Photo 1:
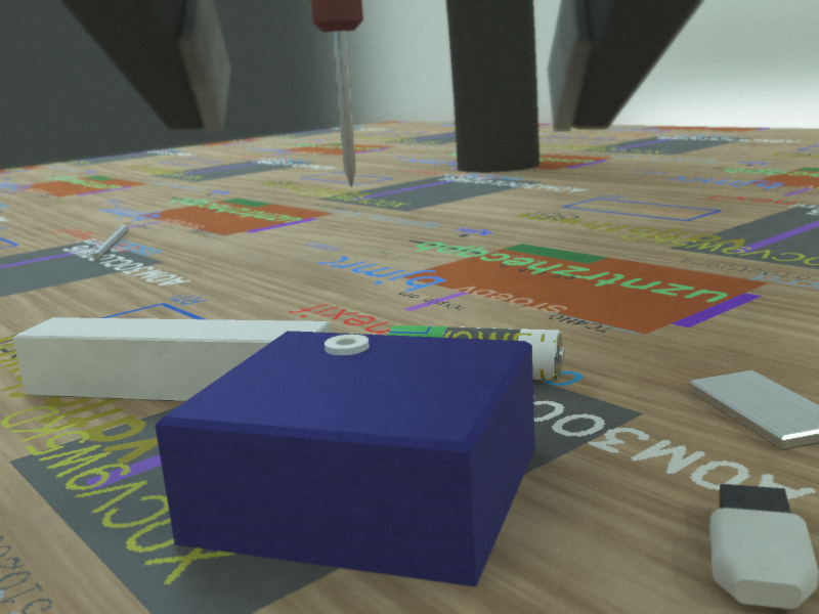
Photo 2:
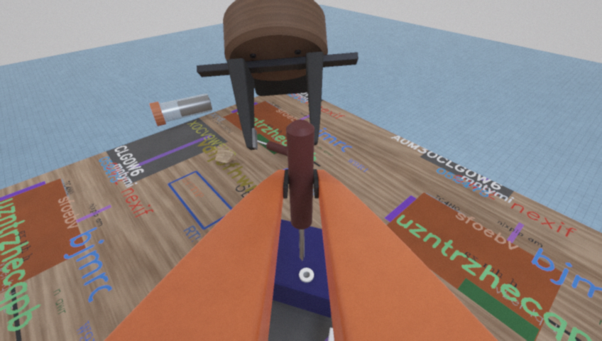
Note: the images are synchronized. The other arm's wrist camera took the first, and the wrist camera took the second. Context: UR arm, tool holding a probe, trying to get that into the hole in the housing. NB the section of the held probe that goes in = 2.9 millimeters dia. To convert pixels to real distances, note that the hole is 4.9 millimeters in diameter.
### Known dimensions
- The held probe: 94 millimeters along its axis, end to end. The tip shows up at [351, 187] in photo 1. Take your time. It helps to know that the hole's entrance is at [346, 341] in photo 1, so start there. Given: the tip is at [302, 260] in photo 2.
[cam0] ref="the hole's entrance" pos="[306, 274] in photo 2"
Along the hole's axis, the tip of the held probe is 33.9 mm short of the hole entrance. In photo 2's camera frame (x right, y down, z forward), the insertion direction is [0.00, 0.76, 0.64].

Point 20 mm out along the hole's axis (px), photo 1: [338, 256]
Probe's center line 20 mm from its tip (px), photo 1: [344, 98]
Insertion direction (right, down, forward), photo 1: [0.07, 0.96, 0.28]
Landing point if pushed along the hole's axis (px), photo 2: [302, 289]
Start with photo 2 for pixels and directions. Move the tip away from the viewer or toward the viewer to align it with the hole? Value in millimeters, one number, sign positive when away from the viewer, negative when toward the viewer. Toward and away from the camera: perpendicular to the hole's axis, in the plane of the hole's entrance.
10.7
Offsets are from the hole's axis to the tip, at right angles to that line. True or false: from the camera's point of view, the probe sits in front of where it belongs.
True
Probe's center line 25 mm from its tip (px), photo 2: [301, 234]
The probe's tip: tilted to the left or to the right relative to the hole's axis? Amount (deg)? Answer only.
0.3° right
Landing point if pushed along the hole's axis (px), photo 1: [363, 326]
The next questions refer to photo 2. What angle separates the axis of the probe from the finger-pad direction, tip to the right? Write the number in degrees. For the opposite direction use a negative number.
0.6
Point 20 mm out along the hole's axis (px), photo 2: [306, 258]
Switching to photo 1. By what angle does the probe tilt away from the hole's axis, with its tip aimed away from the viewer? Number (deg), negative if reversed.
0.4
